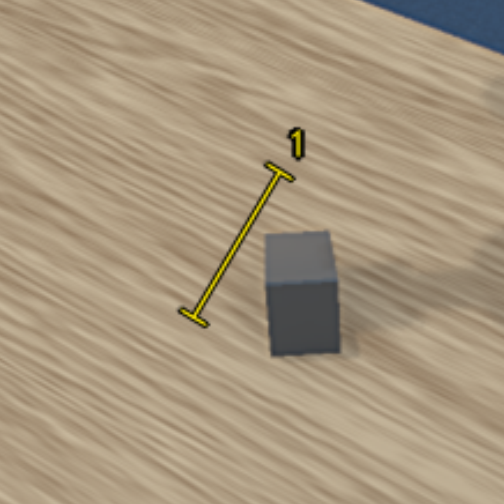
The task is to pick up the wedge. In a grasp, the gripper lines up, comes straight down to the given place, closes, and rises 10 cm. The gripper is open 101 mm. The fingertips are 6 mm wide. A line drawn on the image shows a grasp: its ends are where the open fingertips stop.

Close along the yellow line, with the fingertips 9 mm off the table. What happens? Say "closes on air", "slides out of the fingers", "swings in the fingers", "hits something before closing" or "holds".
closes on air
